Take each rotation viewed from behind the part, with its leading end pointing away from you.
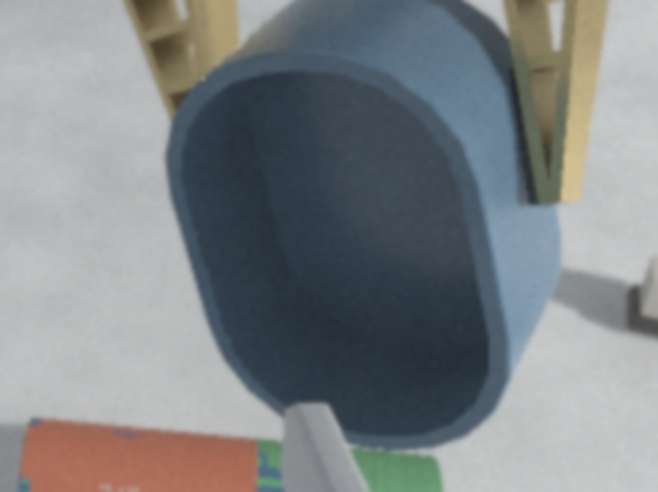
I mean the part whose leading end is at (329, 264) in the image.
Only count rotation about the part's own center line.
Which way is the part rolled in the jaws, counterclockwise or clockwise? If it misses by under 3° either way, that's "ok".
Counterclockwise

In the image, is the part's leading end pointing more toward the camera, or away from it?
Toward

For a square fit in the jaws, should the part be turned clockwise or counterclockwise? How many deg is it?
Clockwise, 11°
